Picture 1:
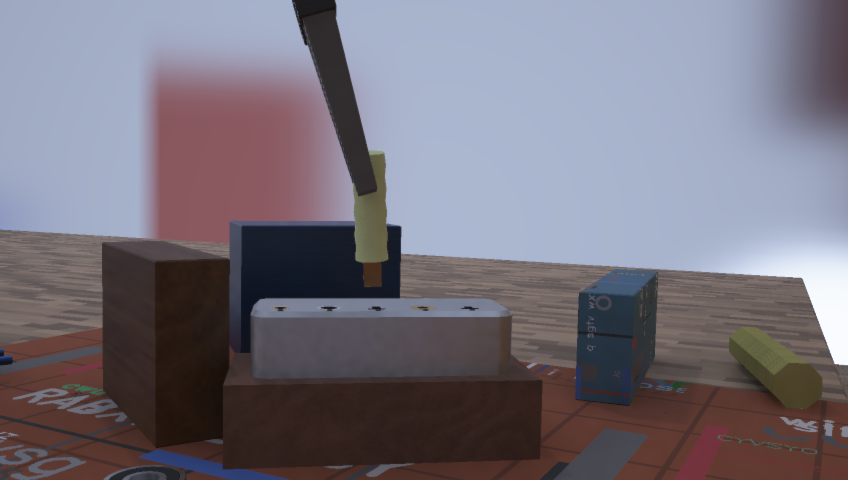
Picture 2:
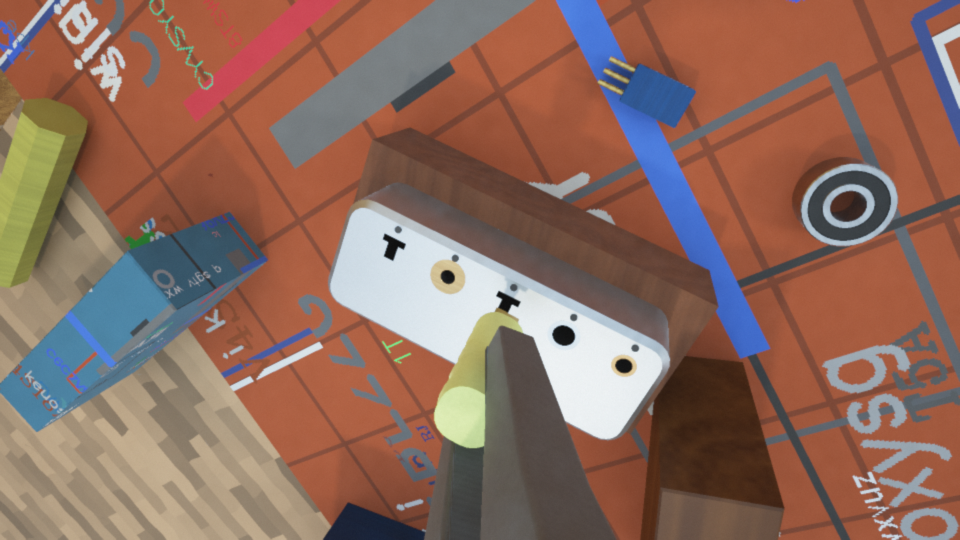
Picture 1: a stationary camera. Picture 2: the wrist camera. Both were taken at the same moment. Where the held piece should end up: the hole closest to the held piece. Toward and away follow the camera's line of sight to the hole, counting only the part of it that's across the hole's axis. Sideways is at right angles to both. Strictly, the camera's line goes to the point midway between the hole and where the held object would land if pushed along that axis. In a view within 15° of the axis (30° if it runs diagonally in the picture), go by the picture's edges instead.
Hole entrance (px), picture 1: (376, 307)
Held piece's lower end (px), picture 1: (372, 284)
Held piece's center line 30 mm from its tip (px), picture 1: (370, 204)
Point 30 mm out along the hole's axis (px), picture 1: (377, 226)
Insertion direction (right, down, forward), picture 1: [-0.02, 1.00, 0.07]
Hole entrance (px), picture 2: (505, 305)
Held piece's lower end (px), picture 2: (502, 323)
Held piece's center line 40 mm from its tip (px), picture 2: (475, 394)
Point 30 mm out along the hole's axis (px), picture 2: (472, 362)
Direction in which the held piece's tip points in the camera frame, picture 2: [0.16, -0.24, 0.96]
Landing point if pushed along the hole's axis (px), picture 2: (510, 308)
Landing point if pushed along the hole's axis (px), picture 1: (372, 307)
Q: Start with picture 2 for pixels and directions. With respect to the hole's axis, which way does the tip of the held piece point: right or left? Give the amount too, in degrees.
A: Left, 3°
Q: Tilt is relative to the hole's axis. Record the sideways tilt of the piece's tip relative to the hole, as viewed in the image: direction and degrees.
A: Left, 3°
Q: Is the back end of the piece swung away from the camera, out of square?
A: No
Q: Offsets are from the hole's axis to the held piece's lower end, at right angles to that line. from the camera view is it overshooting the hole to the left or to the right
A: to the right
